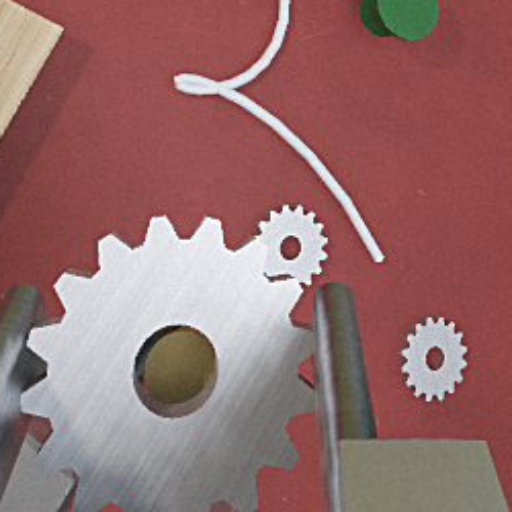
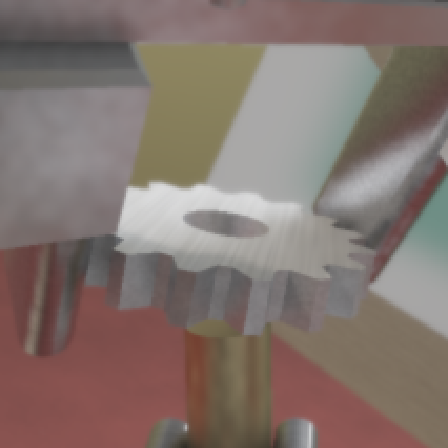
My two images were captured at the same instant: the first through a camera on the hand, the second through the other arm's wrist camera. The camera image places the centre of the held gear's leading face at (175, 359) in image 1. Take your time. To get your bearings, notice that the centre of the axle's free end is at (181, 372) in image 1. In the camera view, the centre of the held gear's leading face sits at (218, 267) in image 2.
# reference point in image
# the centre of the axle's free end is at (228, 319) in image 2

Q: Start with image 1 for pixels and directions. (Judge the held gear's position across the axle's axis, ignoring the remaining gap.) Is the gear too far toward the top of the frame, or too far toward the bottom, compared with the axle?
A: Too far toward the top
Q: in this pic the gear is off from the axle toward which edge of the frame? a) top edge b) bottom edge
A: a
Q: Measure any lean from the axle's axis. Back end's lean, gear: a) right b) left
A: a
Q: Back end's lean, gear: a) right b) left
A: a
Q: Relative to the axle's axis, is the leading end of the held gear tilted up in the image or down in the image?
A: up
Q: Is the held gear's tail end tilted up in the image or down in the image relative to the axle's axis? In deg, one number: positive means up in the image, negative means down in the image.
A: -6
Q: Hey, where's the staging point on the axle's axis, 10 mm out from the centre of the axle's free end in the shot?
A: (173, 381)
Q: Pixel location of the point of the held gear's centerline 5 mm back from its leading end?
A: (175, 366)
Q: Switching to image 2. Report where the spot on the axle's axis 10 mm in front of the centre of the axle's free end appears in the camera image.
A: (226, 256)
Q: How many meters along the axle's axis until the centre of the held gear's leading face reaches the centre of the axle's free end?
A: 0.008 m
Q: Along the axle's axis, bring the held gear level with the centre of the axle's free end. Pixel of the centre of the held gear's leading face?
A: (219, 313)
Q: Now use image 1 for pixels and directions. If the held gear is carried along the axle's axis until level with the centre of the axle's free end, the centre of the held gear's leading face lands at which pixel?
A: (181, 353)
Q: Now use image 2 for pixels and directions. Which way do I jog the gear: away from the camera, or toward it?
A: toward
